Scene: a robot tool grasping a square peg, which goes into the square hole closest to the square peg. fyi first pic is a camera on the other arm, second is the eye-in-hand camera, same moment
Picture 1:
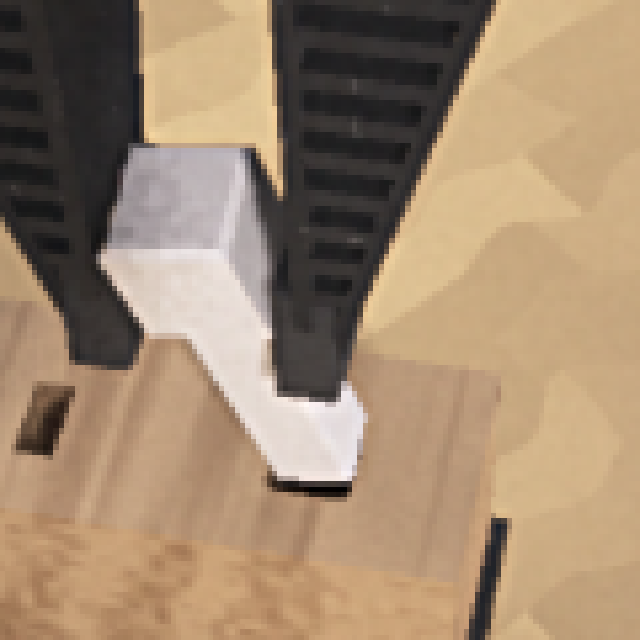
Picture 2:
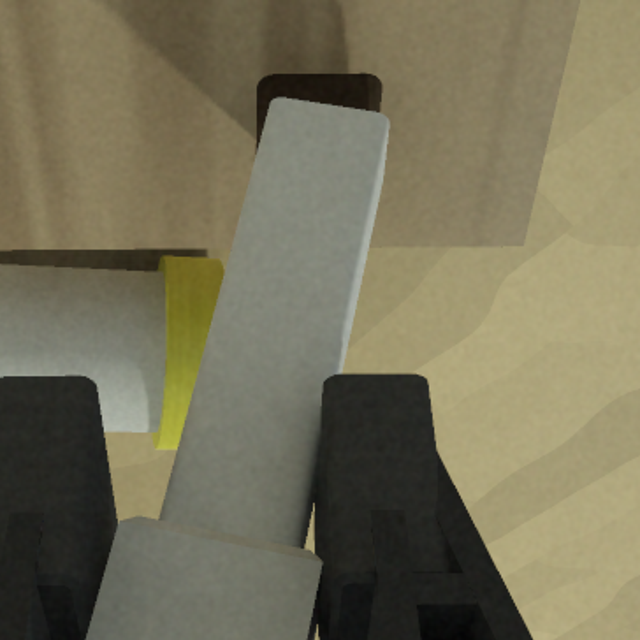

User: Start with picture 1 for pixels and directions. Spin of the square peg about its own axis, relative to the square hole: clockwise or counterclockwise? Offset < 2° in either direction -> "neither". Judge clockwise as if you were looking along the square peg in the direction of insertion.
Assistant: neither
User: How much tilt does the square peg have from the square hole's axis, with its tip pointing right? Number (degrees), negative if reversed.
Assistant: 15
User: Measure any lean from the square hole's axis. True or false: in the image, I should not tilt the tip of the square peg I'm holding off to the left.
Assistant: False
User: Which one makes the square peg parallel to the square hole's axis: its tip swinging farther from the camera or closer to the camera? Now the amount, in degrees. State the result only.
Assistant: Closer, 10°
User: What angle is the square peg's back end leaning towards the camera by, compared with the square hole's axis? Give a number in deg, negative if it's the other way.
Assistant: 10
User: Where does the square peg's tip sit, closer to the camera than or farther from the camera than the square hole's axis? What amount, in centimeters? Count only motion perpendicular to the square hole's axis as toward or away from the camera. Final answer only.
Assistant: Farther, 0.03 cm
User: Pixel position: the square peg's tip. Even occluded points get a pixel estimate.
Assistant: [320, 443]
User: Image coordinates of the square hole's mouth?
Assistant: [313, 461]
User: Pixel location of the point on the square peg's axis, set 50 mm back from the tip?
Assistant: [191, 227]
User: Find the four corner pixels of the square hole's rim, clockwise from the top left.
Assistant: [280, 422], [365, 435], [347, 502], [262, 488]
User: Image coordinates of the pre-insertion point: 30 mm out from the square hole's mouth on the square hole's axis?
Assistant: [311, 299]
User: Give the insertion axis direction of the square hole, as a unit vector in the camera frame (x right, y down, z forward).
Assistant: [0.03, 0.58, 0.82]
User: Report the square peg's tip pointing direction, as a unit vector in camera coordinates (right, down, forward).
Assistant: [0.29, 0.41, 0.87]
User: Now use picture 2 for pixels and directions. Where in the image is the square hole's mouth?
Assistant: [317, 125]
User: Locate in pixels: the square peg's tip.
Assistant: [327, 143]
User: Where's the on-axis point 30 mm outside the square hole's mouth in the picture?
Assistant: [334, 389]
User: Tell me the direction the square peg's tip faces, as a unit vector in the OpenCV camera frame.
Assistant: [0.22, -0.88, 0.41]
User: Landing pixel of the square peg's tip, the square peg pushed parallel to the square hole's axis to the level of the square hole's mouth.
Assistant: [326, 120]
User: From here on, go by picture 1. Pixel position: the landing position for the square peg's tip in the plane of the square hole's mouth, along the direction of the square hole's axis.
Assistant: [320, 459]
